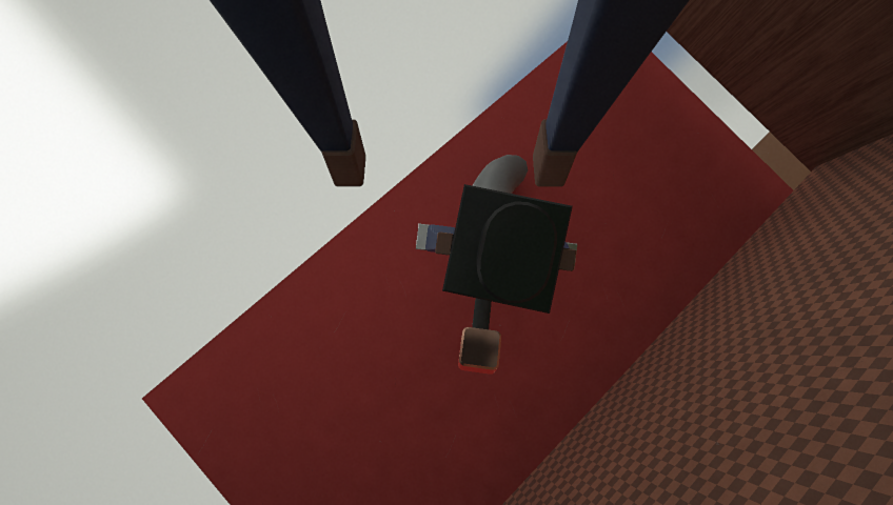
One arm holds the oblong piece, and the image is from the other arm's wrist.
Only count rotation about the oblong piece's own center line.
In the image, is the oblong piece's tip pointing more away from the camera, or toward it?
Toward

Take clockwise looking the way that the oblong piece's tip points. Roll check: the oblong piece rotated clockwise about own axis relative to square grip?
No

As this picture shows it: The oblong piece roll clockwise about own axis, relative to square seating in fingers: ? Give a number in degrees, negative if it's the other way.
4
